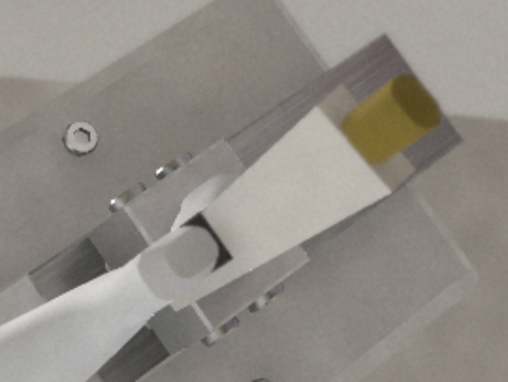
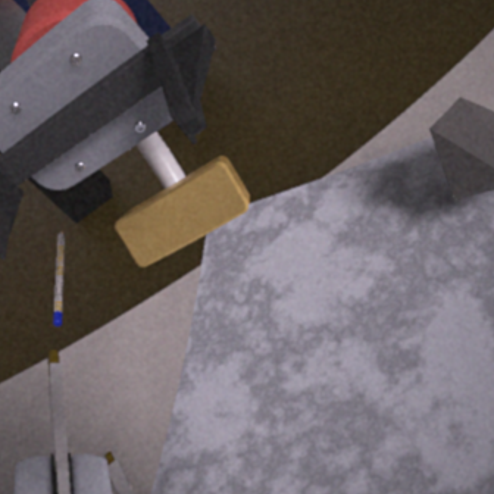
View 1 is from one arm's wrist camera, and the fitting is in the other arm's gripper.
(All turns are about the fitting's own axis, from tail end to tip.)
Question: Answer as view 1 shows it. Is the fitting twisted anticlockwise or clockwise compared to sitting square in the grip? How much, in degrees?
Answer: 6 deg anticlockwise

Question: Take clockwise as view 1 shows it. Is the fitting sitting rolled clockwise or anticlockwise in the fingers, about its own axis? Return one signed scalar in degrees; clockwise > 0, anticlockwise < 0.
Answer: -6

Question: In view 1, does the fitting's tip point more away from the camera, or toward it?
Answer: toward
